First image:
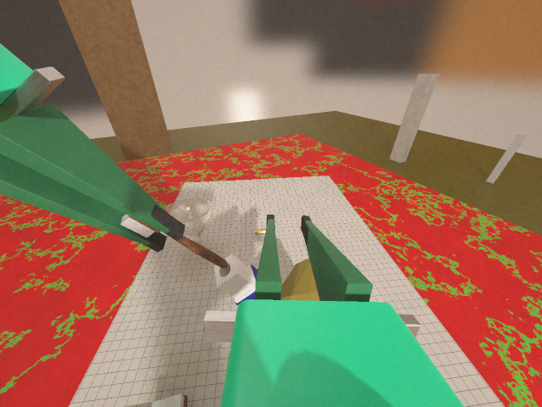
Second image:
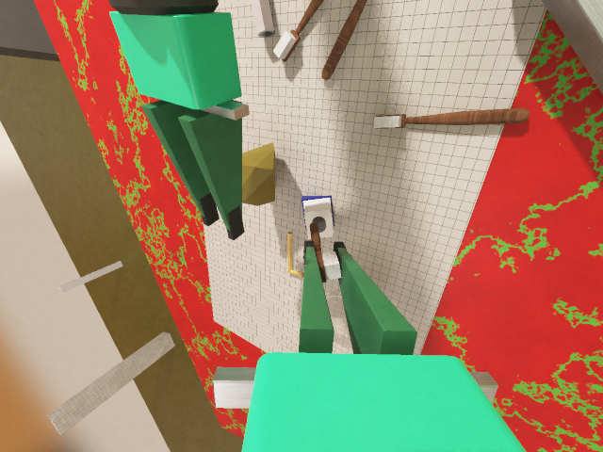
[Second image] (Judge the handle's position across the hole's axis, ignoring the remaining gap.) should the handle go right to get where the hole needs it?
yes

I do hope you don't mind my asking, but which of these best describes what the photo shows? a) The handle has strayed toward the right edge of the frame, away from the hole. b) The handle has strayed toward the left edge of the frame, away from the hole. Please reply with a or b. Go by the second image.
b

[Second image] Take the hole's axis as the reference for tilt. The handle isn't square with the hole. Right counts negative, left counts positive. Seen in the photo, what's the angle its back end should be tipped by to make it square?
3°

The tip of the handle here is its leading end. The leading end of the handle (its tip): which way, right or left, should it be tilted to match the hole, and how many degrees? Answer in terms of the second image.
Right, 3°

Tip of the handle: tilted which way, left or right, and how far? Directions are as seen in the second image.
3° to the left

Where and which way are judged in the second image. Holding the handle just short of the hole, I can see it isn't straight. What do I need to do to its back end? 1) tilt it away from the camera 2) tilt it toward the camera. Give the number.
1

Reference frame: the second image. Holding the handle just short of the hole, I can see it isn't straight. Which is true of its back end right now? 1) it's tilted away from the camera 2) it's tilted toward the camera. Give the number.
2

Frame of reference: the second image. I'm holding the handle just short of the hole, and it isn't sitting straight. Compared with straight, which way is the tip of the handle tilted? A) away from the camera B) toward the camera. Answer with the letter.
A

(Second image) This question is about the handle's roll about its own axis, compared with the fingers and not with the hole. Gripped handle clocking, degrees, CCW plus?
+11°
